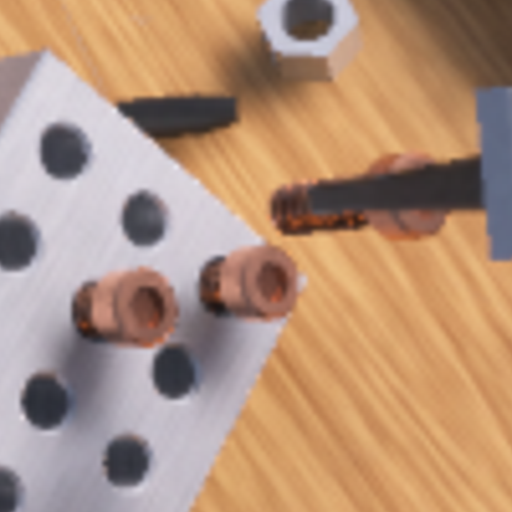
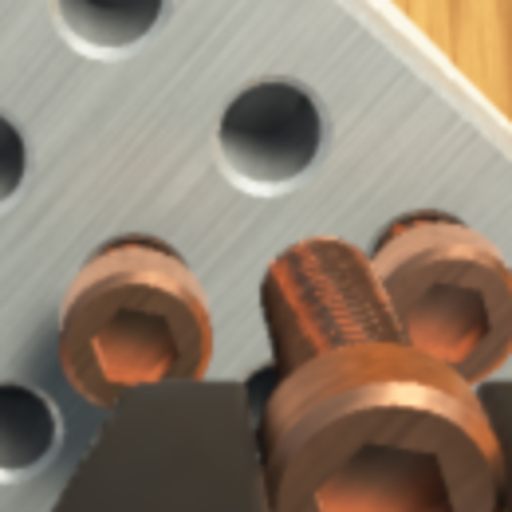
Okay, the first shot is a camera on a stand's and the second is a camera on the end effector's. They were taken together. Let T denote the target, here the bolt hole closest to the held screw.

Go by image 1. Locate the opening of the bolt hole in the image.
(146, 222)
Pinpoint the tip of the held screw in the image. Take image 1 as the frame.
(287, 210)
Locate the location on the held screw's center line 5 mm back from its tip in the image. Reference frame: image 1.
(307, 208)
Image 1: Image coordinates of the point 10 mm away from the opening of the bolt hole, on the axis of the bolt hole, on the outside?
(182, 217)
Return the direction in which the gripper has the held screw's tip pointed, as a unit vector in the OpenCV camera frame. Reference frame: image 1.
[-0.74, -0.07, 0.67]
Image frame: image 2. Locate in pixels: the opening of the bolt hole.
(271, 136)
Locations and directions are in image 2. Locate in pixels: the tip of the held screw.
(319, 292)
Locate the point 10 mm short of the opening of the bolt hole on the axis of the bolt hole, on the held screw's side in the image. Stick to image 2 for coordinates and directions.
(281, 169)
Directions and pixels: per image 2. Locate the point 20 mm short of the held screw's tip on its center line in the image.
(357, 414)
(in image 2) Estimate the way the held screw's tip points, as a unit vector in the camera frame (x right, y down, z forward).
[0.01, -0.47, 0.88]
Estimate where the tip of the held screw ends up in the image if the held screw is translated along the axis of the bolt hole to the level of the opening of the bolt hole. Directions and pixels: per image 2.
(274, 144)
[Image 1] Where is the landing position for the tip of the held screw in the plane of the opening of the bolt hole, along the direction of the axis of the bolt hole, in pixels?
(148, 226)
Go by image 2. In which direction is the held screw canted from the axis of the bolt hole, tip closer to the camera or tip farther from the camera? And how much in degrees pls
0°
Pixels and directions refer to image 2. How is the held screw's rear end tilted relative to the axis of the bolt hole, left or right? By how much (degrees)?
0°
